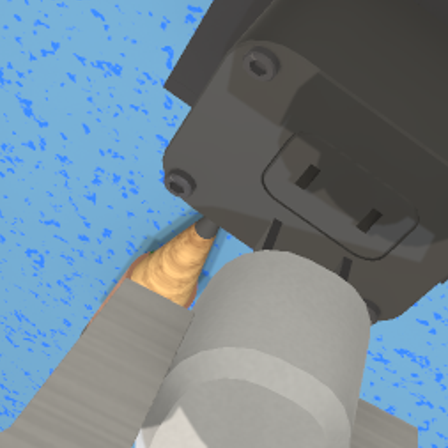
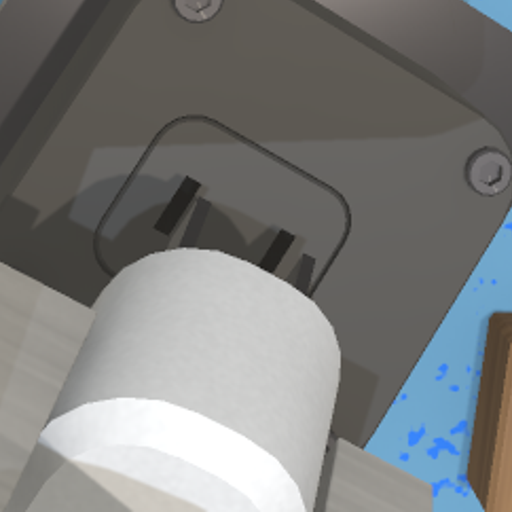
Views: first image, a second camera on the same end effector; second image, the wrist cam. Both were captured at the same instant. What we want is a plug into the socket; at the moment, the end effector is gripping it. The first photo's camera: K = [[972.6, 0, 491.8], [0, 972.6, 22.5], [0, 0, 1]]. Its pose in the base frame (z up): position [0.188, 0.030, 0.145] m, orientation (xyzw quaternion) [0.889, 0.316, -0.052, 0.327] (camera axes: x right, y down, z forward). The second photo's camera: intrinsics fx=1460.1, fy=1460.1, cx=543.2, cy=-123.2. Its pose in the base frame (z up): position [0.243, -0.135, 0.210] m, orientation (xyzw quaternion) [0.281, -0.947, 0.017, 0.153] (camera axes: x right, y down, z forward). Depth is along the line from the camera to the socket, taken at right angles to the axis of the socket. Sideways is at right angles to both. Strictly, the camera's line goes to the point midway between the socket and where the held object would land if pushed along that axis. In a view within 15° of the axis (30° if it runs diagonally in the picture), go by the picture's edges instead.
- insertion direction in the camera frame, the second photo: [-0.30, -0.05, 0.95]
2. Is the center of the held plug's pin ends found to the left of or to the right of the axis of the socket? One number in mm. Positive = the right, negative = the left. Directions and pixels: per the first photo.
-0.2
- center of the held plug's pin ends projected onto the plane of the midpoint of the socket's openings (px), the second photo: (234, 218)
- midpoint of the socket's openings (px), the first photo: (338, 199)
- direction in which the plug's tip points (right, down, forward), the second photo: [0.00, -0.33, 0.94]
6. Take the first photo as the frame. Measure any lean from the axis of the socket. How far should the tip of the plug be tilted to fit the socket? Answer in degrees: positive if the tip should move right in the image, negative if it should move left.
+8°
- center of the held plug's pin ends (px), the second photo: (244, 247)
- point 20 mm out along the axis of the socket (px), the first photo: (282, 290)
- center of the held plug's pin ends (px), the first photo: (304, 252)
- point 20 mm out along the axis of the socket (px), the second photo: (243, 288)
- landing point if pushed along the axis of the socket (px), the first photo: (334, 204)
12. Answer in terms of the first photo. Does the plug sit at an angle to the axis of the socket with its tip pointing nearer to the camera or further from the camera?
further
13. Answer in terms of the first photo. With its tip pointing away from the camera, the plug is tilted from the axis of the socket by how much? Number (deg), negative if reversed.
22
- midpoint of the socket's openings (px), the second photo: (225, 232)
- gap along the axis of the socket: 11.1 mm
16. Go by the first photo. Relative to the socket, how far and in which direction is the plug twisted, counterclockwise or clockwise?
It's twisted 3° counterclockwise.
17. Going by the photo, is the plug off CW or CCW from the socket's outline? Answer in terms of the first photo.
It's off 3° CCW.
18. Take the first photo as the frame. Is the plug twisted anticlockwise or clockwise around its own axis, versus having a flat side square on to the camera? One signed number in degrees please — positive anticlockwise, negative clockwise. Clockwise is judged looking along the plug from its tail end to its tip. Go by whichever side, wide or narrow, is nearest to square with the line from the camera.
-14
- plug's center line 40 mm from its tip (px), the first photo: (244, 435)
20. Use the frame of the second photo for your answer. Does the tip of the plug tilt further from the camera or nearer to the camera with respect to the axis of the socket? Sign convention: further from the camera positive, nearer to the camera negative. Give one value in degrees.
-11
